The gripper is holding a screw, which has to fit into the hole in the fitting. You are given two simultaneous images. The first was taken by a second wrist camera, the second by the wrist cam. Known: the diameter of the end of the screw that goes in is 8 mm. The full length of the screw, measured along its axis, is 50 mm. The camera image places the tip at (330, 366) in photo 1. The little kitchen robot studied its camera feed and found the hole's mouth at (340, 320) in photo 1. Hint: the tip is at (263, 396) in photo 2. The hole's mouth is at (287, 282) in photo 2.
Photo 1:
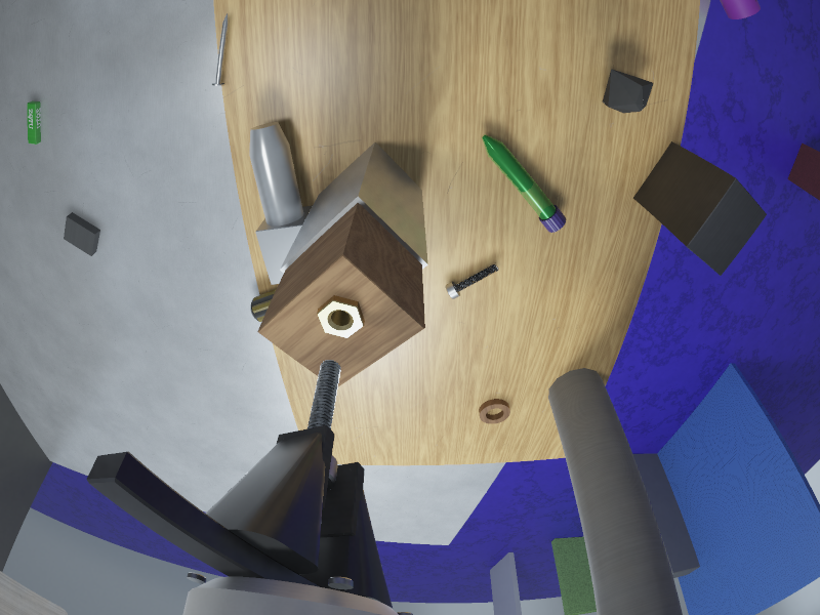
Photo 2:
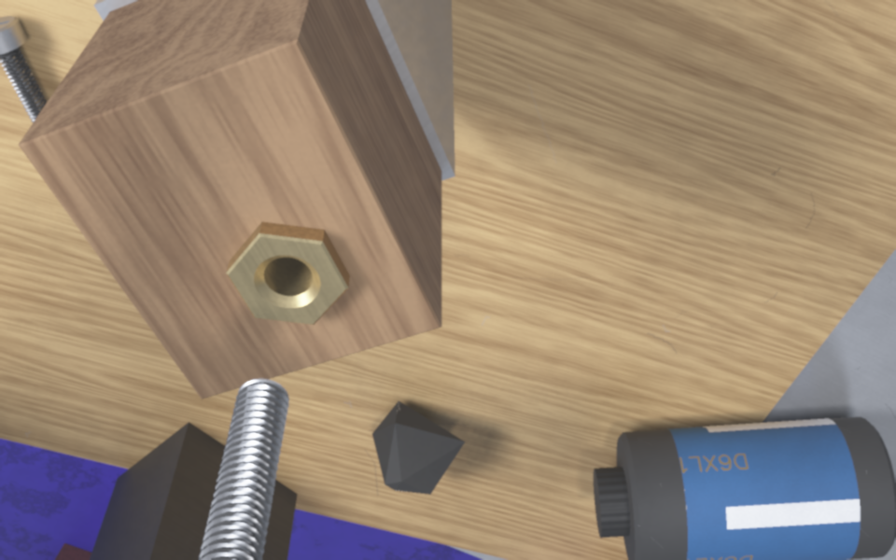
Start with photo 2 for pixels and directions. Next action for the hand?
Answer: It's lined up and straight, so push it straight in.
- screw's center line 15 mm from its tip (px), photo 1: (325, 396)
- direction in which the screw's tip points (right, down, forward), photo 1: [-0.01, -0.59, 0.81]
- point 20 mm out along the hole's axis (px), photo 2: (271, 358)
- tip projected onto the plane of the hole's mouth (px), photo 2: (287, 282)
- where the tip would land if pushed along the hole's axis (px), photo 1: (340, 320)
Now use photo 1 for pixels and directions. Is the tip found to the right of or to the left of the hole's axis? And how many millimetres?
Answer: 0.0 mm
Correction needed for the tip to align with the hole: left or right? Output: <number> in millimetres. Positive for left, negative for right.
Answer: 0.0
